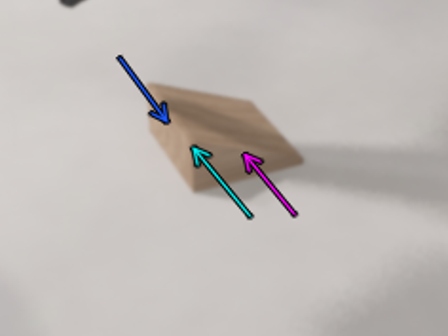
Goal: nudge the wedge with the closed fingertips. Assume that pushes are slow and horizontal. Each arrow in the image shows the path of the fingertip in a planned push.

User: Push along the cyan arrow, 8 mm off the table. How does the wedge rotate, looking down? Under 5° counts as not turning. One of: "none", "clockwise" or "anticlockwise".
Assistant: clockwise
